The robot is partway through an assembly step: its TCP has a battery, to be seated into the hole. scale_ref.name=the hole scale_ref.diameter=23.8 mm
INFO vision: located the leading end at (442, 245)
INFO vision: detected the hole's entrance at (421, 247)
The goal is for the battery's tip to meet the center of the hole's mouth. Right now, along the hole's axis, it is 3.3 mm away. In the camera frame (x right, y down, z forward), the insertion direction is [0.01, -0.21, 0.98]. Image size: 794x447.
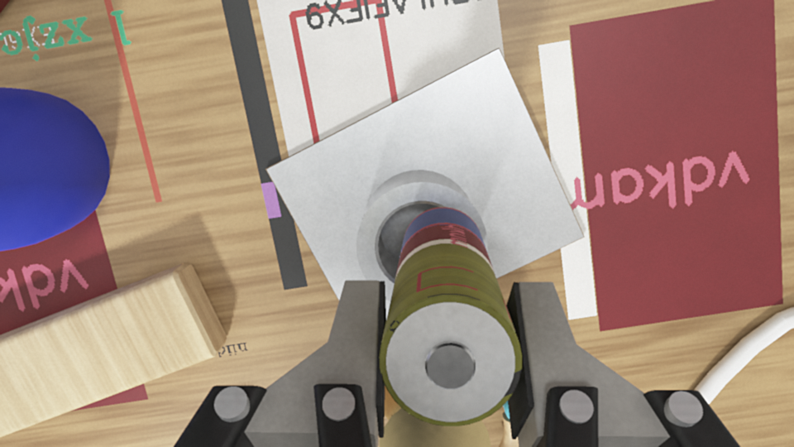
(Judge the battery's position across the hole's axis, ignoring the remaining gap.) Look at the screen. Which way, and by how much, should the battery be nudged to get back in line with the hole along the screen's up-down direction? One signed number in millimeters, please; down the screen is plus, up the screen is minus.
+1 mm
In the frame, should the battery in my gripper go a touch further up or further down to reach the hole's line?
down
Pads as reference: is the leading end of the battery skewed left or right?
right
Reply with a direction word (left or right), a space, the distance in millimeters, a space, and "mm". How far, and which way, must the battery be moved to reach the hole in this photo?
left 5 mm
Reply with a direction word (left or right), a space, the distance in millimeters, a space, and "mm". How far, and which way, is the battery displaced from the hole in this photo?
right 5 mm
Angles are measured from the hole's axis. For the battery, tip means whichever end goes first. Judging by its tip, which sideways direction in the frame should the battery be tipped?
Left
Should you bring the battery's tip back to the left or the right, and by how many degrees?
The left, 3°
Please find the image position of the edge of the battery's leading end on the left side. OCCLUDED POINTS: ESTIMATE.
(403, 245)
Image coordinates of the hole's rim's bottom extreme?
(421, 289)
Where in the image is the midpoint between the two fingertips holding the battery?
(445, 304)
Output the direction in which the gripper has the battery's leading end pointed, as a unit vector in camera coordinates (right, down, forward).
[0.06, -0.21, 0.98]
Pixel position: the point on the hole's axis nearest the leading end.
(422, 250)
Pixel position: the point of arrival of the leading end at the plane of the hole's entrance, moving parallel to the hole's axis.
(441, 242)
